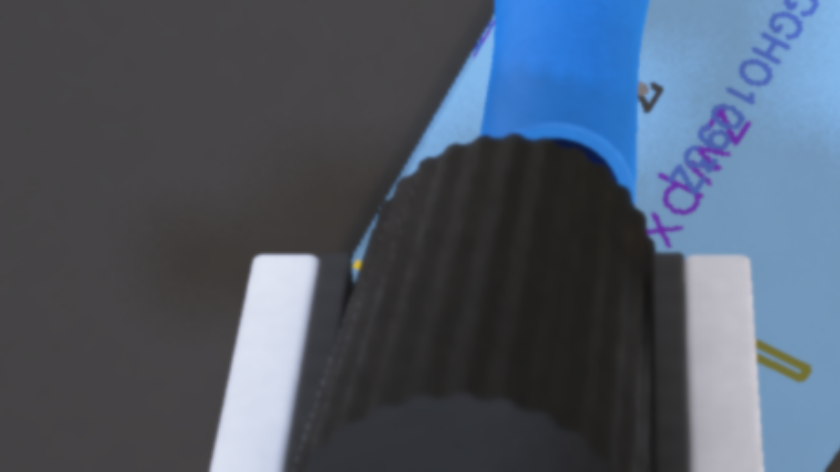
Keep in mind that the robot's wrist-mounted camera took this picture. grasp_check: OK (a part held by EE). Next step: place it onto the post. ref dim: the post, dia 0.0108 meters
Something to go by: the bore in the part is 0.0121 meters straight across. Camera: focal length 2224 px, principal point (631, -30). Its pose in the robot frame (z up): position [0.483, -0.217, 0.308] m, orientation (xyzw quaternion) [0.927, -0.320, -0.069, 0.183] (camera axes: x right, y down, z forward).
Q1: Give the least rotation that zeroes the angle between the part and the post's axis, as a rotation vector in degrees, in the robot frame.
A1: [5, -3, 0]

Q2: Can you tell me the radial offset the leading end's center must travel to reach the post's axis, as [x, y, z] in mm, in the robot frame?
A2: [-0.5, -3.5, 0.0]

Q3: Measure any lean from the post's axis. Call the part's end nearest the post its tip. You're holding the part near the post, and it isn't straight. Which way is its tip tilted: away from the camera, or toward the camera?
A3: away

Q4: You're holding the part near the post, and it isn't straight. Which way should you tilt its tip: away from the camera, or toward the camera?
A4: toward

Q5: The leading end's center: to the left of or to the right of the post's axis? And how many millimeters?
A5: 2.1 mm left

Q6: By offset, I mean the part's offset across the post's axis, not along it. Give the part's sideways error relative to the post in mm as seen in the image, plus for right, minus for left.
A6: -2.1 mm

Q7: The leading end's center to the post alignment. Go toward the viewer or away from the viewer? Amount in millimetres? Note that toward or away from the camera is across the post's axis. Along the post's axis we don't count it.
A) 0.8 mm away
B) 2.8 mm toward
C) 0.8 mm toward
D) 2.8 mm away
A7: D

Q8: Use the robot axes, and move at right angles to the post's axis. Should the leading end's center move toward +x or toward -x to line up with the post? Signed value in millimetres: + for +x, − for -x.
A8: -0.5

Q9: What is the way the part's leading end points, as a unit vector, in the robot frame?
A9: [-0.05, -0.08, -1.00]

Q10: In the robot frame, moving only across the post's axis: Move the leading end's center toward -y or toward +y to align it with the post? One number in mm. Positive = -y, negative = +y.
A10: 3.5

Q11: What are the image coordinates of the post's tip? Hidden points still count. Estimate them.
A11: (553, 197)

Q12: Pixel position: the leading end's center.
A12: (512, 268)

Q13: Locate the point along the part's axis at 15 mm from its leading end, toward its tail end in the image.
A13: (490, 390)

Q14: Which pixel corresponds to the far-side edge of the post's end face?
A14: (545, 269)

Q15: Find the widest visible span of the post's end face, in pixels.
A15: 165

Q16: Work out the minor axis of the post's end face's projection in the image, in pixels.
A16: 145

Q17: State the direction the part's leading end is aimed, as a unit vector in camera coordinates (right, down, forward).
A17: [0.03, -0.30, 0.95]

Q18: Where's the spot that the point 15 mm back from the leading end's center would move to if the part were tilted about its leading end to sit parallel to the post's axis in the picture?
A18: (495, 412)

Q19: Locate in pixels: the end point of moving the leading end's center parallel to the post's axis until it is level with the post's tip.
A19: (525, 156)

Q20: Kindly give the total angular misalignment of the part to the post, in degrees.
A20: 5

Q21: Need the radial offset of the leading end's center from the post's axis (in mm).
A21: 3.5
